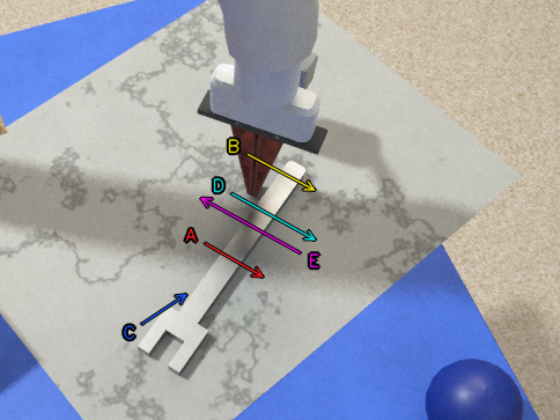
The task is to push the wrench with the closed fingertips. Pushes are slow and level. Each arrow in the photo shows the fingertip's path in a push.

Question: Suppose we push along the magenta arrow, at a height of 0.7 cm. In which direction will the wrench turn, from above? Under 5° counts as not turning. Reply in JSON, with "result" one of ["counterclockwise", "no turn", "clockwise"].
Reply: {"result": "counterclockwise"}

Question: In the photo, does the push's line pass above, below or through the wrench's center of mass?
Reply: Above it

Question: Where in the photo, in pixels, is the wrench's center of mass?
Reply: (225, 267)

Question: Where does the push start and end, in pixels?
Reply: From (299, 252) to (201, 198)
